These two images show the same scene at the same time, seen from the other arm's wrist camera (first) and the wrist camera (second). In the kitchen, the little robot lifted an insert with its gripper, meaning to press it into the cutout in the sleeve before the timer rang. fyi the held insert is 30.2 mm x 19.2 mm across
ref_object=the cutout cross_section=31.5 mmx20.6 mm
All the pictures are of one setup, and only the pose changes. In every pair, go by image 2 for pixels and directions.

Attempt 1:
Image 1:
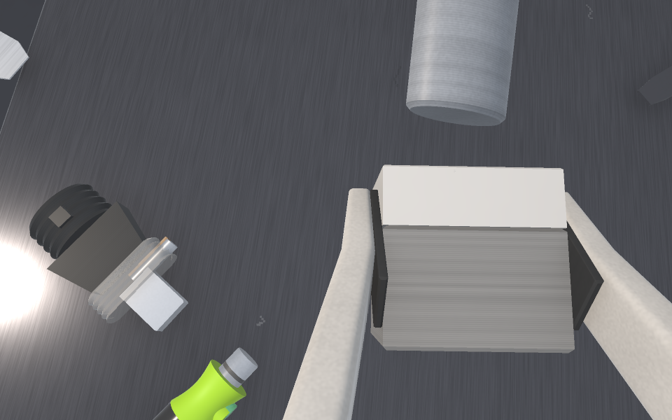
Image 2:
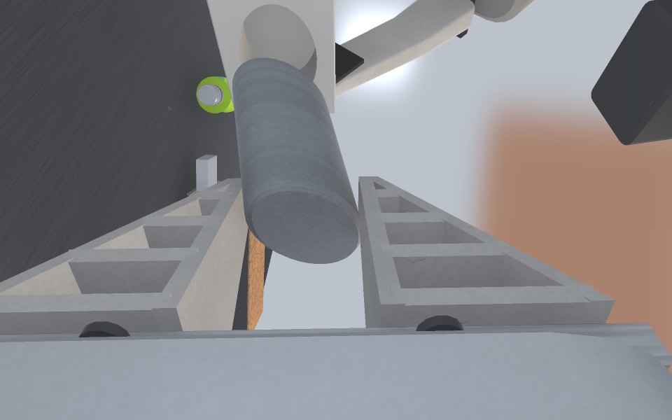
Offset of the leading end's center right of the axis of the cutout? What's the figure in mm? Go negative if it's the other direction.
2.0
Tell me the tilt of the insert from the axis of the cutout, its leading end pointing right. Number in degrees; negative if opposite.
-9.6
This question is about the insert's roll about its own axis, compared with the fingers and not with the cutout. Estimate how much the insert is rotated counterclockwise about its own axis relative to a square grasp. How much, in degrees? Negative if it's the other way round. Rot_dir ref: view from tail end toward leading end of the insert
30.5
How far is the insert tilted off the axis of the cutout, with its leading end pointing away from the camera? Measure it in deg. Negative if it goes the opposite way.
6.8
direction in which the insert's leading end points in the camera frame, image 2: [-0.20, -0.76, 0.62]

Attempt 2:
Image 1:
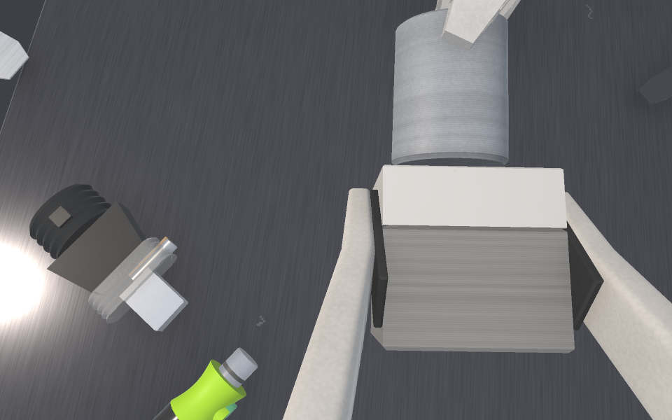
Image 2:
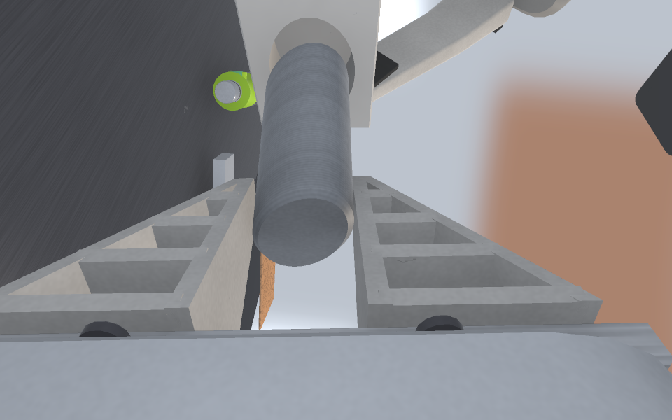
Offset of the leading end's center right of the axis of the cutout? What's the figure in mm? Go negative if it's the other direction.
-1.3
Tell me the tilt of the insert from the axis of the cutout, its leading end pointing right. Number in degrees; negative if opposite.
-0.7
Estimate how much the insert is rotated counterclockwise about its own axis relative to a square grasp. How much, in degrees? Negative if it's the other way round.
-15.8
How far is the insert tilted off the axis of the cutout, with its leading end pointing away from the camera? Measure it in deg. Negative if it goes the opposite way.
1.9
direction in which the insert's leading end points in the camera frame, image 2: [-0.02, -0.84, 0.53]

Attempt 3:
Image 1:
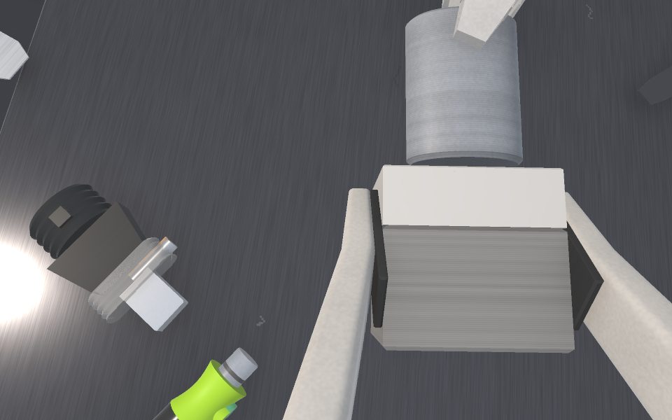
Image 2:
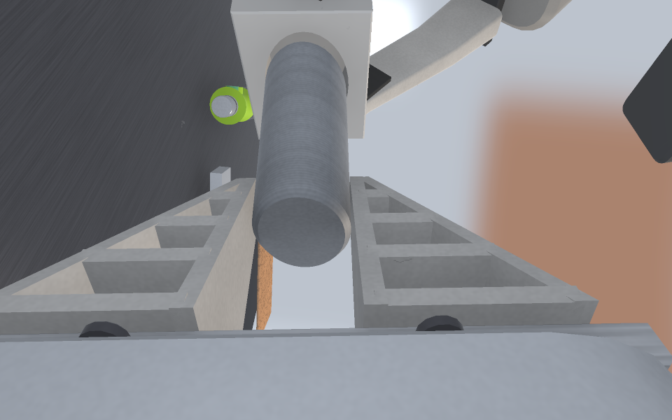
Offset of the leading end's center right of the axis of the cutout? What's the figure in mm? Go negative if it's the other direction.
-0.2
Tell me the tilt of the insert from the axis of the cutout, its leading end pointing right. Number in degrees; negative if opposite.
0.0
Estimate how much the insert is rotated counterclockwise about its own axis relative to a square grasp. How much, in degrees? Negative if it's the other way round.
0.0
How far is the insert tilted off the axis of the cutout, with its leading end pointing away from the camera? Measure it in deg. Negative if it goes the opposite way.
0.0
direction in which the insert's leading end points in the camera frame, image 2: [-0.02, -0.84, 0.53]
